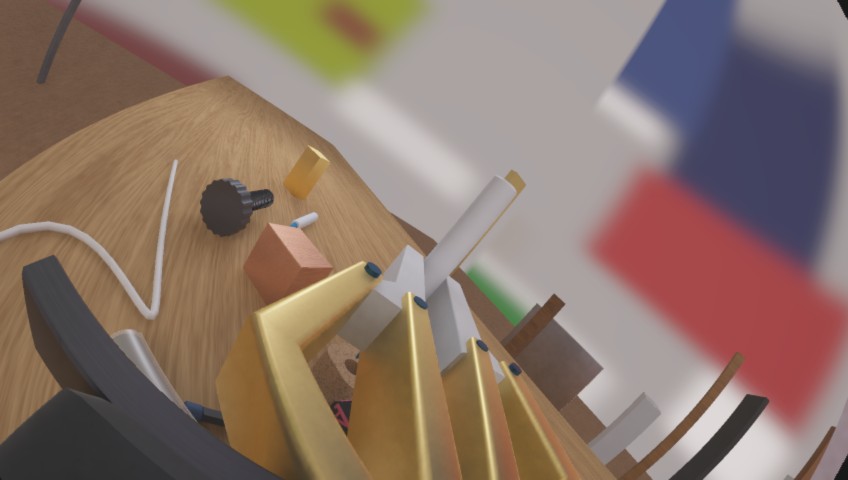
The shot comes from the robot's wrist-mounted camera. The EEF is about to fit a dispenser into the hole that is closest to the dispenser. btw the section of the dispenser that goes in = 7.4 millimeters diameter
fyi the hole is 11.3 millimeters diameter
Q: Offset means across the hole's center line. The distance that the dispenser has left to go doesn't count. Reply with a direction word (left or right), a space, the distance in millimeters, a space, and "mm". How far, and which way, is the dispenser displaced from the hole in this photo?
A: left 2 mm

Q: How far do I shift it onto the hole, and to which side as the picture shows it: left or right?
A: 2 mm to the right

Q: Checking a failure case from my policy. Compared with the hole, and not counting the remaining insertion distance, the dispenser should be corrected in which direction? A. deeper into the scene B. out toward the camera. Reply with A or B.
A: A

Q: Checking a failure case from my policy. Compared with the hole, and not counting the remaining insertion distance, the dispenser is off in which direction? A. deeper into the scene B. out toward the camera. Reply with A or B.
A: B
